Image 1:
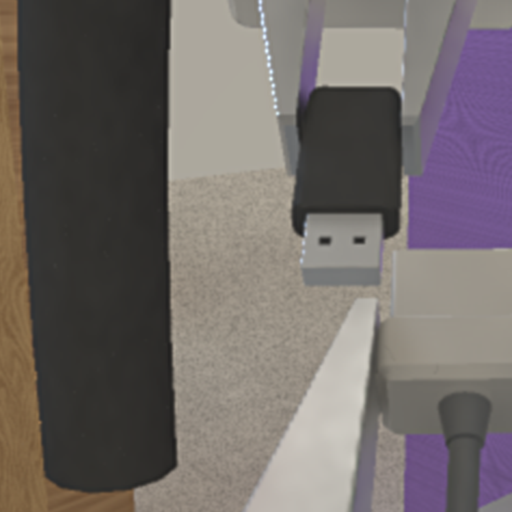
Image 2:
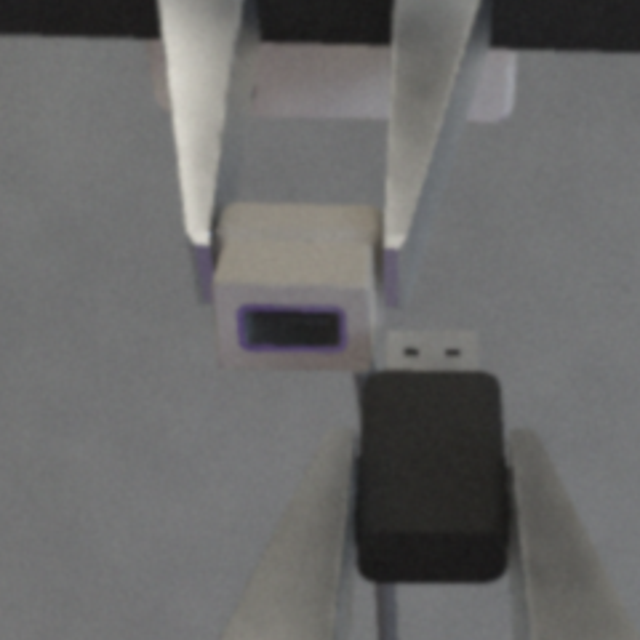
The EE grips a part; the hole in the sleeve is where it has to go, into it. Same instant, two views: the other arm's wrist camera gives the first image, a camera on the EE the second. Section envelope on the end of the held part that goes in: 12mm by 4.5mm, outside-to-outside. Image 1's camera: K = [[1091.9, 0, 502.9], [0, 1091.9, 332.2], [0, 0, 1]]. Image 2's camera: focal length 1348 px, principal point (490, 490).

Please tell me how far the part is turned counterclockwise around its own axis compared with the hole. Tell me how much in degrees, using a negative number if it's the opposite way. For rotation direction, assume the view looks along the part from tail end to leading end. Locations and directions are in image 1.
1

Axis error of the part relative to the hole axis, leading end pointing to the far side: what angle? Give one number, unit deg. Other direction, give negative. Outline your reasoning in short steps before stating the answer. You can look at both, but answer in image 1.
Leading end at (341, 277)
30 mm back along its center line: (351, 152)
If it were straight, that would be at (351, 144)
The difference has a component of 7.2 px to the far side
At about 4.41 px/mm, that's 7.2 / 4.41 = 1.6 mm
Its tail end leans asin(1.6 / 30) = 3° that way, so its leading end points to the near side
Answer: -3

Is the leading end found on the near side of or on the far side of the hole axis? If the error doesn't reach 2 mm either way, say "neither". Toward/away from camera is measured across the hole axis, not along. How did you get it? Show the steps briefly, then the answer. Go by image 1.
Image 1: leading end at (341, 277), hole at (463, 277)
Image 2: leading end at (432, 344), hole at (292, 328)
Let g be the gap along the axis, d the offset away from image 1's camera, and s the offset to the right in image 1
s ≈ -18.5 mm
In image 1 it looks 0.2 mm out along the axis: 0.75 g - 0.66 d - 0.05 s = 0.2
In image 2 it looks -1.6 mm out along the axis: 0.48 g + 0.84 d + 0.24 s = -1.6
Solving: g = 1.3 mm, d = 2.6 mm
Answer: far side
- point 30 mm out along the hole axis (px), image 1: (461, 144)
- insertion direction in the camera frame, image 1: [0.03, 0.78, -0.62]
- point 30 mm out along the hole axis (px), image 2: (269, 451)
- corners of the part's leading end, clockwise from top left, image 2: (386, 329), (477, 330), (476, 358), (387, 358)
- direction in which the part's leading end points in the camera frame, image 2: [-0.03, -0.62, 0.79]
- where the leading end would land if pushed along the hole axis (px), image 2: (432, 339)
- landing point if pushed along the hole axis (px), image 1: (340, 283)

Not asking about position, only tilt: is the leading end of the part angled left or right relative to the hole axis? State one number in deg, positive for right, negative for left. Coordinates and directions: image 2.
-1

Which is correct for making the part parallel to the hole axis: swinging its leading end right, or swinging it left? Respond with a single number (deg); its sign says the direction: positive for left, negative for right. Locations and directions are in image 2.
-1
